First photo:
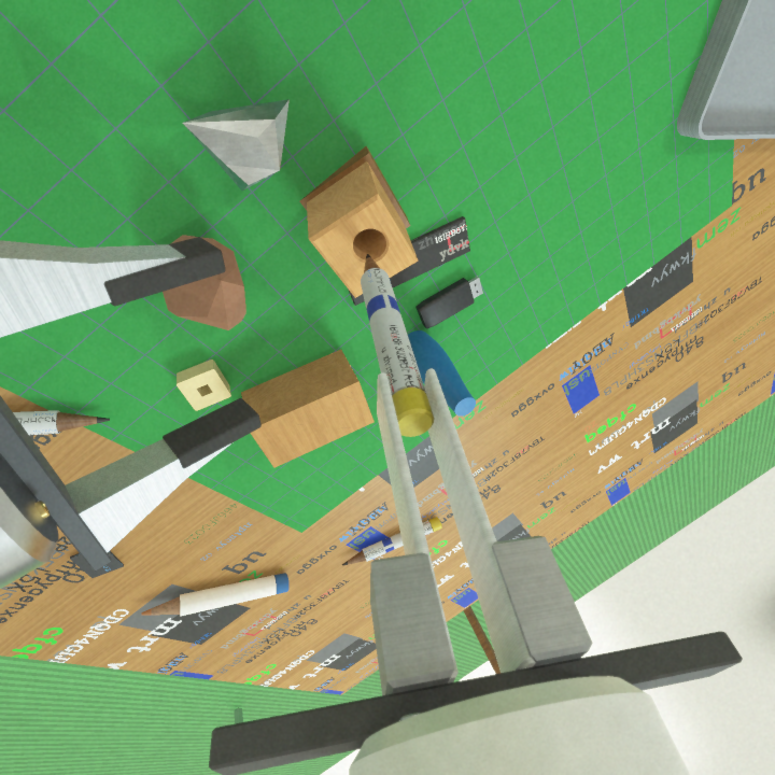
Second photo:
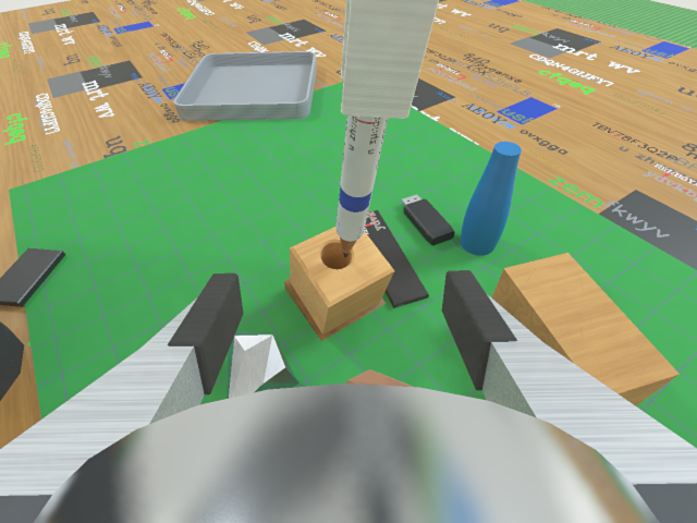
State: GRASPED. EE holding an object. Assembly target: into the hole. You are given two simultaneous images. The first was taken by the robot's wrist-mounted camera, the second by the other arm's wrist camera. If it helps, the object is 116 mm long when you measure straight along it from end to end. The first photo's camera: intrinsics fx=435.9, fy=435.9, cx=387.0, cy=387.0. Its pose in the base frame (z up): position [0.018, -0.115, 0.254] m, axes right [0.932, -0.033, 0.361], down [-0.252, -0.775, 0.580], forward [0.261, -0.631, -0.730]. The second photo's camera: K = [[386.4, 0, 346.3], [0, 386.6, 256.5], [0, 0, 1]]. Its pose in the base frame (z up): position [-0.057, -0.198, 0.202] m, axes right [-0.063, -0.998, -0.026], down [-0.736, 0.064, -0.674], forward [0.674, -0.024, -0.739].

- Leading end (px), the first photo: (367, 255)
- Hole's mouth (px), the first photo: (370, 246)
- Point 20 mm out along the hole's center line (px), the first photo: (375, 266)
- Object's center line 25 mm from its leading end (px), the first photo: (374, 280)
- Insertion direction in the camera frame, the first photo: [-0.15, -0.71, 0.68]
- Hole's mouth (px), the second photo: (336, 254)
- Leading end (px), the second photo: (345, 256)
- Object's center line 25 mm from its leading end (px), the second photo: (349, 230)
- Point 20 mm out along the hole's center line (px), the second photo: (340, 234)
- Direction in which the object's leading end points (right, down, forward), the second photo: [-0.08, 0.51, 0.86]
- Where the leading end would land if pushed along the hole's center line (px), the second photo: (345, 256)
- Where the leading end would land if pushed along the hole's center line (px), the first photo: (367, 254)

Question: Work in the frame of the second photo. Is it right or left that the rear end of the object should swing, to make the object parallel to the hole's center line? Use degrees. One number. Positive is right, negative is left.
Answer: 1.9

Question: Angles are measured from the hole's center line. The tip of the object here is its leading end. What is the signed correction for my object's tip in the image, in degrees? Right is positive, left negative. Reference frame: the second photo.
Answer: -1.9°

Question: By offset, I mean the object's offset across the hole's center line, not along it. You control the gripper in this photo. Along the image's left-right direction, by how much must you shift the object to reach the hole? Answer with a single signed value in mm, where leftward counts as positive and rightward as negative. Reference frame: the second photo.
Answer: +5.0 mm

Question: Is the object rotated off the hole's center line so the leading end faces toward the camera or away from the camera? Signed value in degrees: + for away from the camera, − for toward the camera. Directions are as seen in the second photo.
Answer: -0.4

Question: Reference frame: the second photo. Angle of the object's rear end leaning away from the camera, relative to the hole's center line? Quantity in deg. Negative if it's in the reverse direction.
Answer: 0.4

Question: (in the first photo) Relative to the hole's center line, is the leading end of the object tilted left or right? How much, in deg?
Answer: 1.1° left

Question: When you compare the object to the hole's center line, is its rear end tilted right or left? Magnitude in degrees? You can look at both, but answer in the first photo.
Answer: 1.1° right
